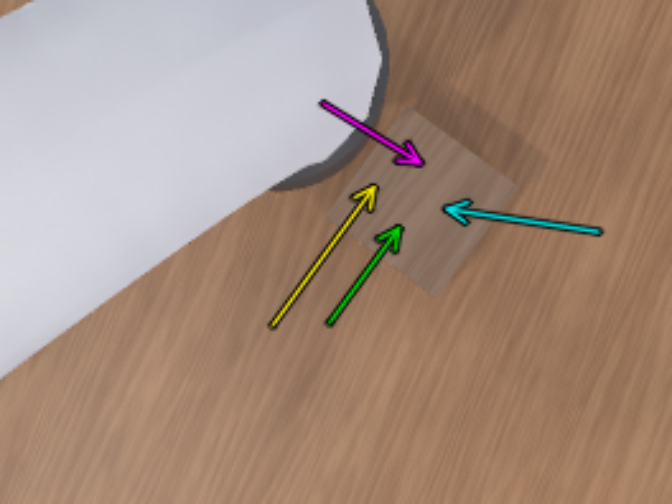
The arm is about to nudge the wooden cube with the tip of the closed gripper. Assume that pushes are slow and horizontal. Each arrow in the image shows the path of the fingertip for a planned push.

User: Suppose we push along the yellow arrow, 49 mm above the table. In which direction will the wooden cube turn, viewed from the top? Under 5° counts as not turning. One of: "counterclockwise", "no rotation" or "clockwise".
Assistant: clockwise
